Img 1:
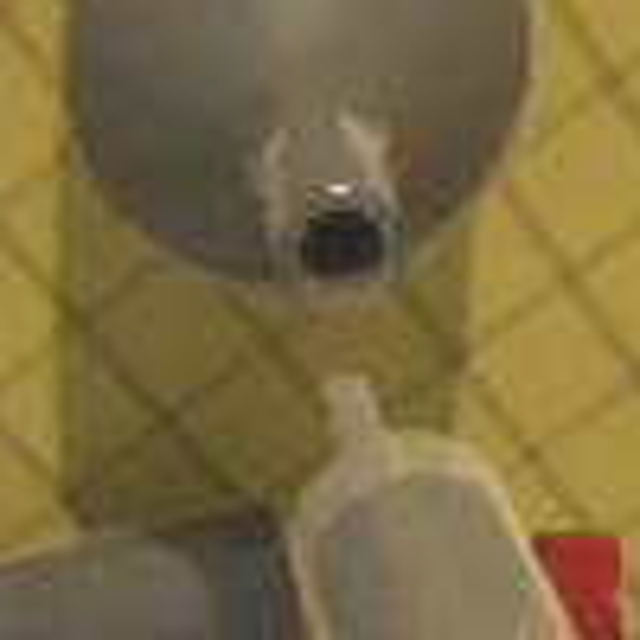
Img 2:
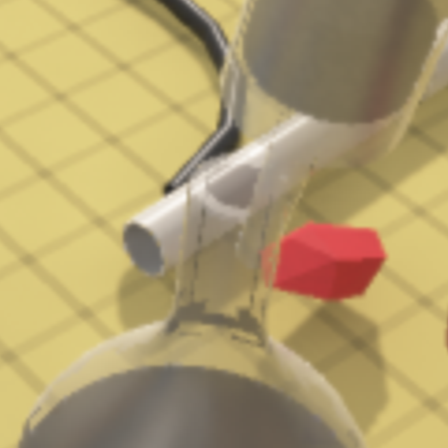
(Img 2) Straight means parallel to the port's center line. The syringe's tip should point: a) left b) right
b
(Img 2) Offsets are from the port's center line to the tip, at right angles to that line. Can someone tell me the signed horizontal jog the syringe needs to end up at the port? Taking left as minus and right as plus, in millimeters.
-2.5 mm
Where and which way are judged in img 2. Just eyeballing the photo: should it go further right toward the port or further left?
It should go further left.
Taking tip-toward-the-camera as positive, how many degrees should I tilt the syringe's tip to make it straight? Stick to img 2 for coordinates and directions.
4 degrees
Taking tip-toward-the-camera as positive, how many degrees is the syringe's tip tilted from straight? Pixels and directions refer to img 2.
-4 degrees
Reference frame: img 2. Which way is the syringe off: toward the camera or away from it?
Toward the camera, 11.2 mm.
